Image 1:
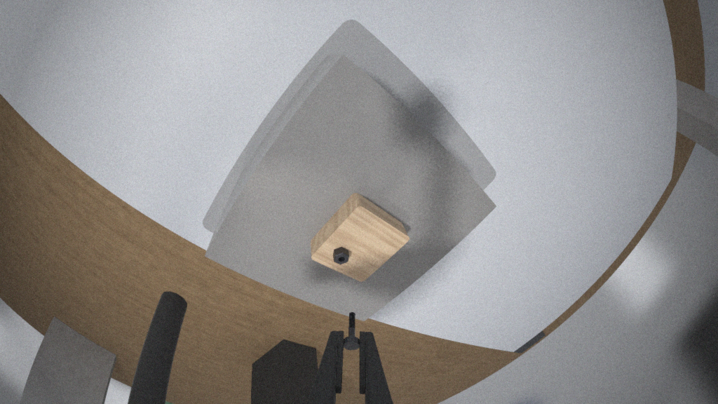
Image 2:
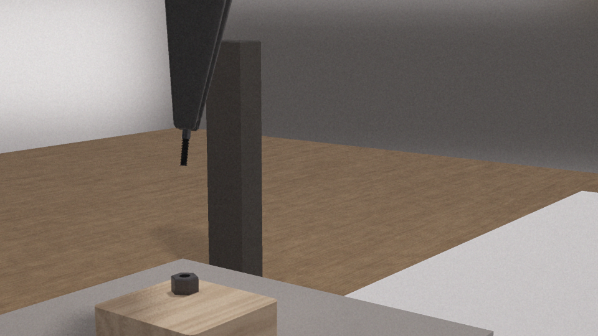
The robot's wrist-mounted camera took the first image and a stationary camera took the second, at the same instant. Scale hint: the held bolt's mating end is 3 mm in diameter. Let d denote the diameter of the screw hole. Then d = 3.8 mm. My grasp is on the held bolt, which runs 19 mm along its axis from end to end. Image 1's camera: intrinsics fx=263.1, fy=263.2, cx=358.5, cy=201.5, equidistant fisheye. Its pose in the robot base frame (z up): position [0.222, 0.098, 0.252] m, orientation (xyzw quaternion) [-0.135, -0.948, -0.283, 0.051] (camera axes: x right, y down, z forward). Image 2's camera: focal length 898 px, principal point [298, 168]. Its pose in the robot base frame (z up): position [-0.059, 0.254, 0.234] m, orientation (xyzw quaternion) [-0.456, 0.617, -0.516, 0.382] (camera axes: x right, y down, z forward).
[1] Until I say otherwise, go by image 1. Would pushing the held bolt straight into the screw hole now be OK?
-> No. Swing the held bolt's back end 9.3 degrees to the right and 6.8 degrees further from the camera, pivoting on its tip. Then guide it straight in.
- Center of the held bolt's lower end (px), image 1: [352, 313]
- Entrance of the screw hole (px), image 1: [341, 259]
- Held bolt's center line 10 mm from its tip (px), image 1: [351, 330]
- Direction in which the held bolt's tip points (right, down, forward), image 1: [0.00, -0.44, 0.90]
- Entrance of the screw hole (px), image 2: [184, 275]
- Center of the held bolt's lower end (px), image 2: [183, 165]
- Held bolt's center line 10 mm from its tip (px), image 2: [186, 136]
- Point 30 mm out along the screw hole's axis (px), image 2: [182, 190]
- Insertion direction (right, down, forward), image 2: [0.00, 0.98, 0.18]
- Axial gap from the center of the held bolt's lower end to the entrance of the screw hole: 39 mm
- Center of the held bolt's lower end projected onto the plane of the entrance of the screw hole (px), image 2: [186, 275]
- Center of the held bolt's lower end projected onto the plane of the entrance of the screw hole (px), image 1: [341, 258]
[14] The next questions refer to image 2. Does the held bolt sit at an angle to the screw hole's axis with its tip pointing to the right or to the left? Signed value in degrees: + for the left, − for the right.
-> 6.5
